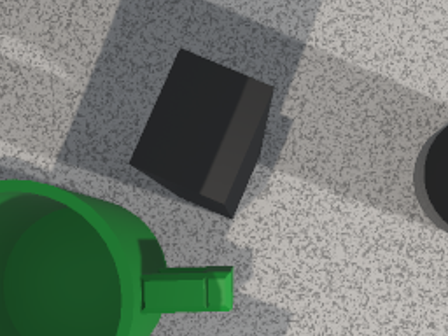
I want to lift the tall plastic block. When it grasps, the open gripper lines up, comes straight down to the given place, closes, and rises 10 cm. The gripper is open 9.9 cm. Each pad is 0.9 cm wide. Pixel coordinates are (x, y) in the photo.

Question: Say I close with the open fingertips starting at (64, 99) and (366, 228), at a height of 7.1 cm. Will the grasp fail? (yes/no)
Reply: no
